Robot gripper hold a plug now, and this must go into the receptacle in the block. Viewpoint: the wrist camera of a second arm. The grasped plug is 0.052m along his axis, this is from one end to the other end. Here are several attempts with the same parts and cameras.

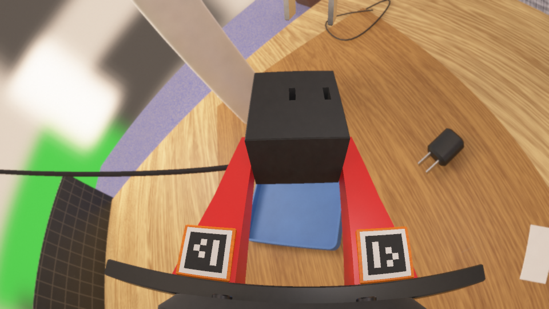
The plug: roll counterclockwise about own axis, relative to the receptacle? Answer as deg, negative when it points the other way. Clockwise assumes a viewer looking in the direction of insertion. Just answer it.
-20

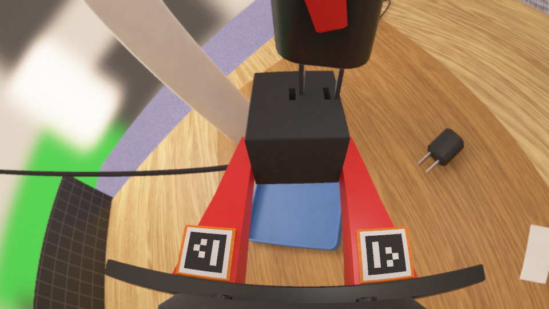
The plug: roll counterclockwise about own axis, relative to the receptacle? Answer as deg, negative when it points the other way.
-10

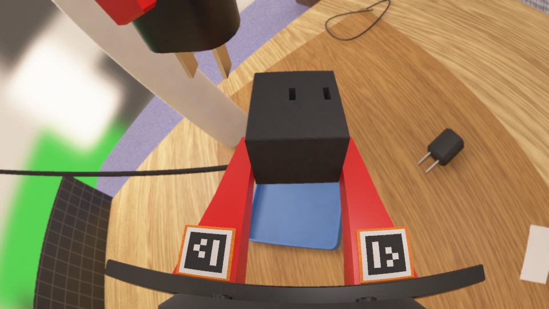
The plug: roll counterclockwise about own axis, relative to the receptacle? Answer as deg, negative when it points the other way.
-8

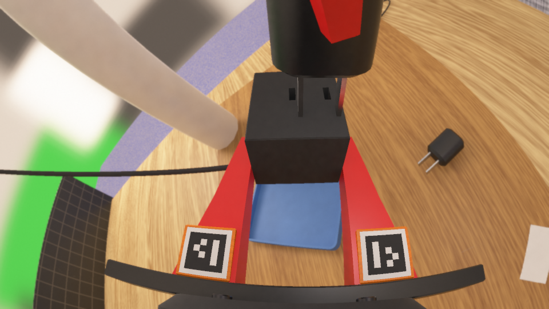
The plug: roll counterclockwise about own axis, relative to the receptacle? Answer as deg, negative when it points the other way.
-1
